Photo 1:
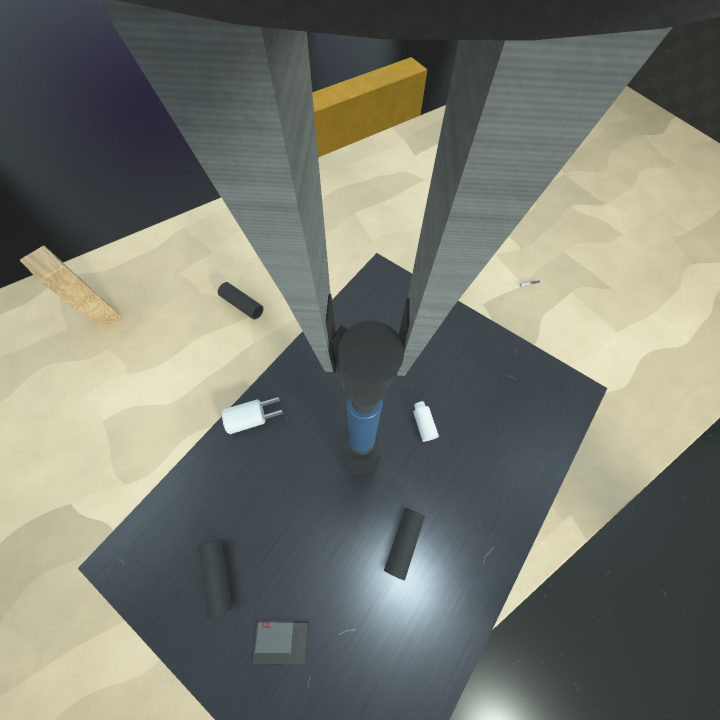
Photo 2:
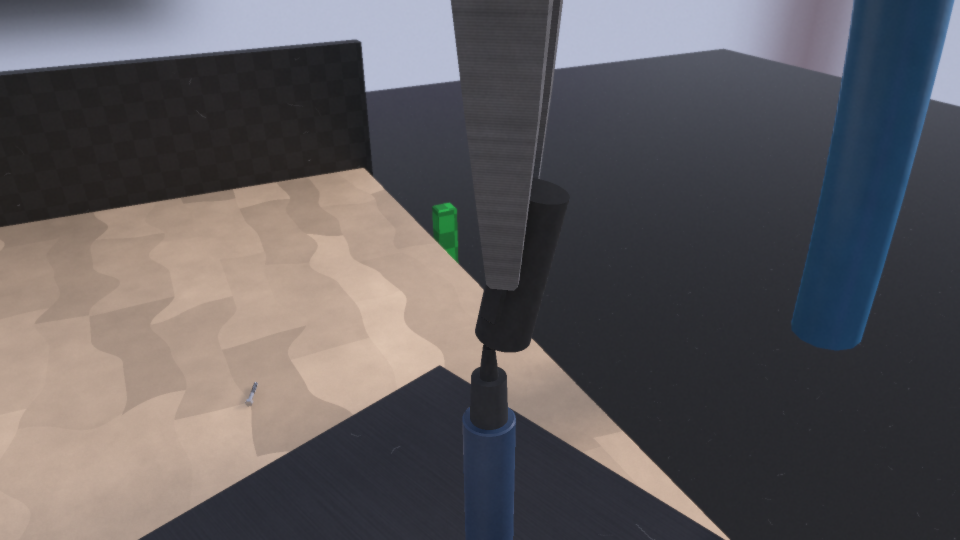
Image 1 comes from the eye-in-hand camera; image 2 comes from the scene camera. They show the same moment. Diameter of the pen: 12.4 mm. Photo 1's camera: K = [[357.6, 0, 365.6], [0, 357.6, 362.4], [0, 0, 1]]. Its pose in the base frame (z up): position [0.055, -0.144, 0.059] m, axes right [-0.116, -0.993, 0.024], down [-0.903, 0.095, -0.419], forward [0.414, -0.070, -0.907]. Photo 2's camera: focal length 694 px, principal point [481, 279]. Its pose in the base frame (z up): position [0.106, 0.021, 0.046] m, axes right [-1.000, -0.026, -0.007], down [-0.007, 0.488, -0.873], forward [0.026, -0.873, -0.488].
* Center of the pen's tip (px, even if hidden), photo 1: [365, 378]
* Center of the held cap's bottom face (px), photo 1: [365, 384]
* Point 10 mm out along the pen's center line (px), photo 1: [366, 368]
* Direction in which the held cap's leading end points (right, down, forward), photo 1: [-0.04, 0.24, 0.97]
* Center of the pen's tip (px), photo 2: [488, 346]
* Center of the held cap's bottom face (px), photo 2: [502, 335]
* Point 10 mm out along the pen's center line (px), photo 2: [488, 318]
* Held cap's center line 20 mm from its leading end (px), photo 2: [516, 279]
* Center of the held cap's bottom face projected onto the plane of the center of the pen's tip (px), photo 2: [502, 348]
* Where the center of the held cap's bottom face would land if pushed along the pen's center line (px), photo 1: [364, 388]
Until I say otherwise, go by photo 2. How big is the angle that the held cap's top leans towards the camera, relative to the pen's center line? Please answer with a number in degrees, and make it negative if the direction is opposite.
1
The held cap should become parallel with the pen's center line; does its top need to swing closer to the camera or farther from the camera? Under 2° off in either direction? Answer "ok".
ok
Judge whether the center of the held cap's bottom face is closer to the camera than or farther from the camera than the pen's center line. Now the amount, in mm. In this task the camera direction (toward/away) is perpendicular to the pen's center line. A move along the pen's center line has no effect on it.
0.8 mm closer
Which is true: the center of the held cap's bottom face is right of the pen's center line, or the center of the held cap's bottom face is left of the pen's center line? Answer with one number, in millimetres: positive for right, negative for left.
4.1
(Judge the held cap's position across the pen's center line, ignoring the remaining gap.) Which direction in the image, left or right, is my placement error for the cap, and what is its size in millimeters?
Right, 4.1 mm
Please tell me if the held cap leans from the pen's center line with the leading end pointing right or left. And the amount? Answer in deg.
11° left
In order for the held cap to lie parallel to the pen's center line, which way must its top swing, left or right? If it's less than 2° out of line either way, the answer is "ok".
Left
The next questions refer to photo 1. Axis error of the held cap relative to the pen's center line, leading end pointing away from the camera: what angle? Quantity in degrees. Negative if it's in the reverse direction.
11
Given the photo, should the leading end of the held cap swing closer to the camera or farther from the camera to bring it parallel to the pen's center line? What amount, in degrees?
11° closer
